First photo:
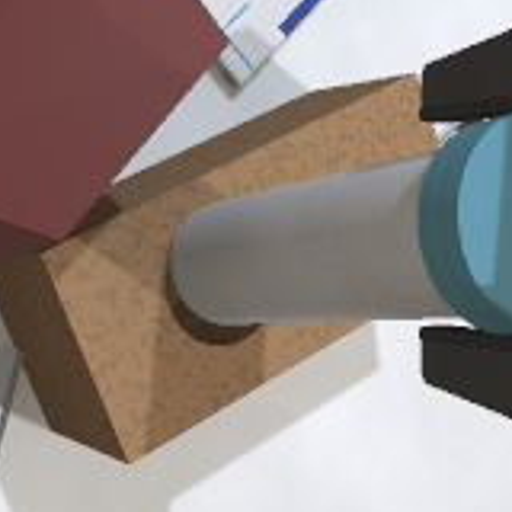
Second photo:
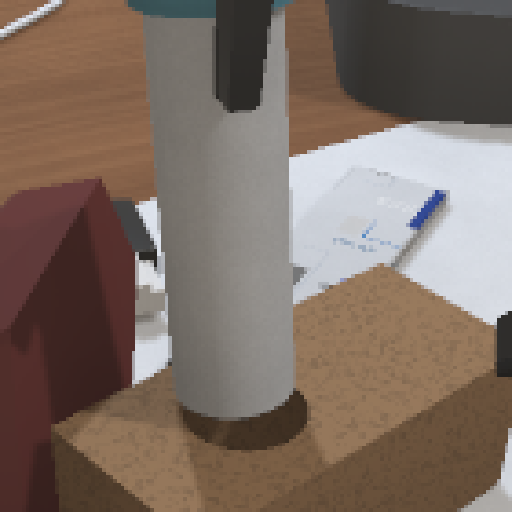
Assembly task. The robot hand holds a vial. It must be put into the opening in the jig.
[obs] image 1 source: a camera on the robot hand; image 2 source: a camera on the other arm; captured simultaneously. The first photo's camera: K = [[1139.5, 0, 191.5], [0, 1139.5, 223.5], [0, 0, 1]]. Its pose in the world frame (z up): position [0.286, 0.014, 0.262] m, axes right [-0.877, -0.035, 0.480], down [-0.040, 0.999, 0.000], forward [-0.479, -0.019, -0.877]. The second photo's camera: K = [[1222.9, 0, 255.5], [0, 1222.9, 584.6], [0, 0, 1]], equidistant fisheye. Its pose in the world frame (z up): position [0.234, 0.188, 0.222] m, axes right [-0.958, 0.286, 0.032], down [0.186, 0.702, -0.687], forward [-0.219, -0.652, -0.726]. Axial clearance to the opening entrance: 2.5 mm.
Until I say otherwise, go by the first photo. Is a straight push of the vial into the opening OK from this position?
Not yet. Tilt the vial's rear end 5° down in the image and 3° farther from the camera, pivoting on its tip. Move the vial 3.4 mm down in the image and 1.3 mm farther from the camera. Then guide it straight in.
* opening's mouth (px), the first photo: (222, 282)
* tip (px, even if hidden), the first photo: (224, 263)
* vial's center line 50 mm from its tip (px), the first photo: (390, 241)
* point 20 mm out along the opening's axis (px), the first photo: (282, 287)
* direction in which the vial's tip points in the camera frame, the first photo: [-0.44, 0.09, 0.89]
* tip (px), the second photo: (234, 388)
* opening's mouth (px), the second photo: (245, 409)
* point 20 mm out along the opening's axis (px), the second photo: (248, 319)
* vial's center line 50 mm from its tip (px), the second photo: (220, 133)
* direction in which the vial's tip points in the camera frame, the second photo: [0.04, 0.74, 0.67]
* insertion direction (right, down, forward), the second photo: [-0.03, 0.69, 0.73]
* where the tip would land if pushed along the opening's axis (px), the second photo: (234, 399)
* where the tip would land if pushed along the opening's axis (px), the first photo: (217, 262)
